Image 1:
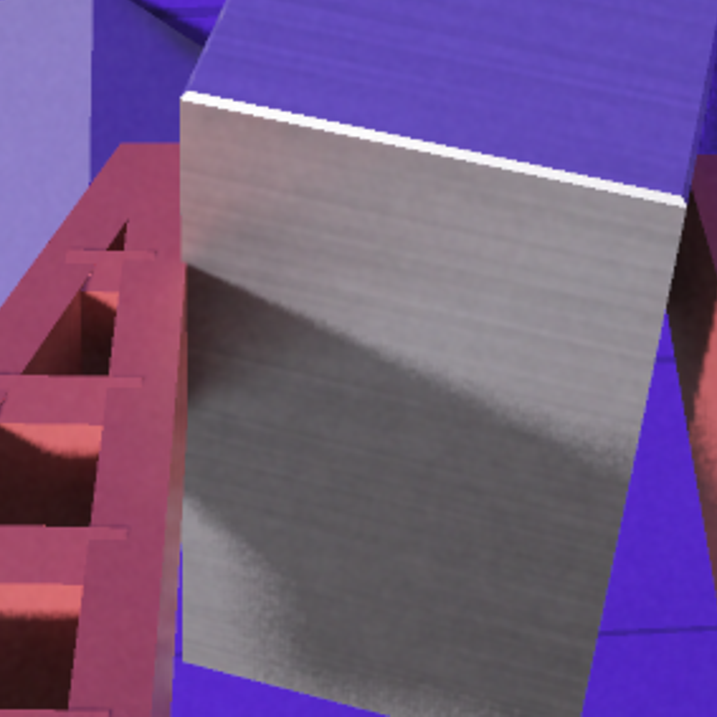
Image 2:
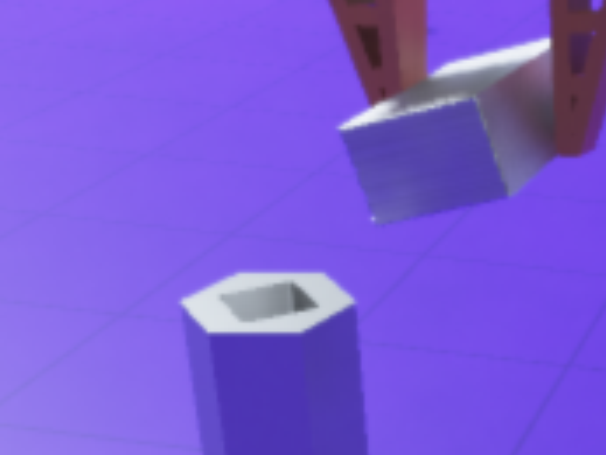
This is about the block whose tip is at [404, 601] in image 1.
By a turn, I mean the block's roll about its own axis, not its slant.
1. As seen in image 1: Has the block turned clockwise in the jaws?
Yes
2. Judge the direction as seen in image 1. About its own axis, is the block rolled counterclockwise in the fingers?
No
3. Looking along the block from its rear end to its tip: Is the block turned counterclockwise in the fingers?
No
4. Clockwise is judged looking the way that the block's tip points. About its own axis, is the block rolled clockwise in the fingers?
Yes
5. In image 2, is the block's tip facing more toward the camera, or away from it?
Toward
